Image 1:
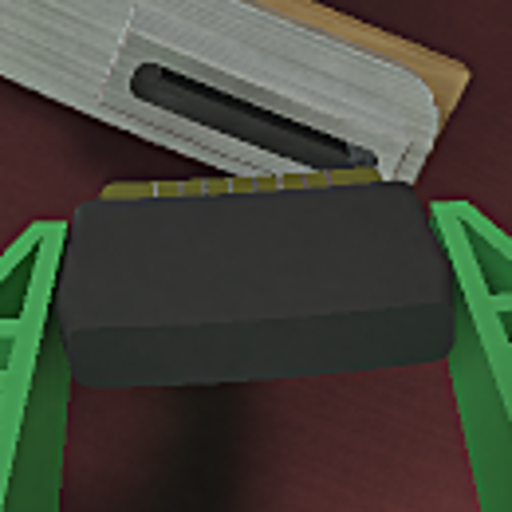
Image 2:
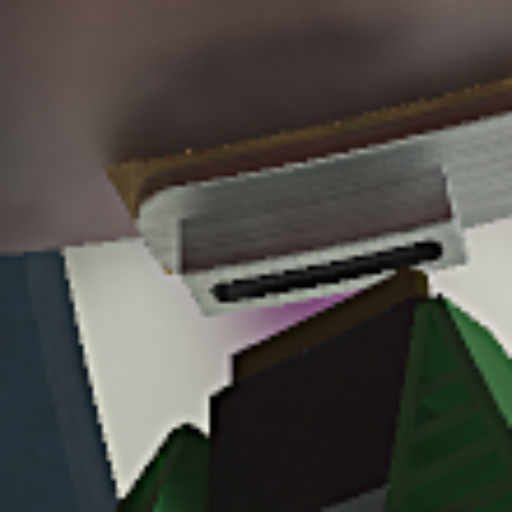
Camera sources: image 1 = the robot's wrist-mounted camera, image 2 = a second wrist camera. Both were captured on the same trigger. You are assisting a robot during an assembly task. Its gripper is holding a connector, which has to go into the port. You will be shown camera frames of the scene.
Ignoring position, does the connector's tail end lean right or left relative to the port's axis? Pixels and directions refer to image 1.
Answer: right
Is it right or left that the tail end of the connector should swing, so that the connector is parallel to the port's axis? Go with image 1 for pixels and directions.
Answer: left
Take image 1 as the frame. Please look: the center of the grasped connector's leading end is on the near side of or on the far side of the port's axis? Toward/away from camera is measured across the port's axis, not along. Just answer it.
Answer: far side
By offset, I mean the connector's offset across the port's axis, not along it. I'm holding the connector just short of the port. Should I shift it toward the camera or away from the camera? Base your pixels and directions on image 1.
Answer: I should shift it toward the camera.
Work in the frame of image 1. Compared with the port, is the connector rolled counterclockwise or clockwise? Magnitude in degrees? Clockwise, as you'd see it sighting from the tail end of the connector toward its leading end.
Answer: counterclockwise, 26.8 deg
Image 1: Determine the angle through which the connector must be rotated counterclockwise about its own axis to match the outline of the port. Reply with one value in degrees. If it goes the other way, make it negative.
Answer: -26.8
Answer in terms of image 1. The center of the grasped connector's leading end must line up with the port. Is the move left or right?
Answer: right
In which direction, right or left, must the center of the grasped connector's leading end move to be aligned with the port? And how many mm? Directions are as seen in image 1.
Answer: right, 2.0 mm
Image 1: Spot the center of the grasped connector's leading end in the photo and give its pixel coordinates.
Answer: (242, 193)
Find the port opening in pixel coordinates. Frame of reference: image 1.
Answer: (255, 126)
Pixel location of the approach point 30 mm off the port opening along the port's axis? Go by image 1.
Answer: (265, 241)
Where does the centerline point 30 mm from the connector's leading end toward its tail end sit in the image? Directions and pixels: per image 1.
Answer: (262, 344)
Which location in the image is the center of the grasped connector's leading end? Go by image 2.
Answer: (325, 319)
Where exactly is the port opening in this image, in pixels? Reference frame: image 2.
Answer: (326, 274)
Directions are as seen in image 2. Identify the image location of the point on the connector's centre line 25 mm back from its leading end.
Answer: (336, 479)
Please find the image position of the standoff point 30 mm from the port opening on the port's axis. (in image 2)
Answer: (348, 450)
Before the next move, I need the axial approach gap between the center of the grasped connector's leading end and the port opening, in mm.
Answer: 11.3 mm
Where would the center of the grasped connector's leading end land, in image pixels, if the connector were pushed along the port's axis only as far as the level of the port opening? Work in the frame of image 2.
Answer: (318, 256)
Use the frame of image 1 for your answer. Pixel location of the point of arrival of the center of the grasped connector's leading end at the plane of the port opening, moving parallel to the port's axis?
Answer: (240, 154)
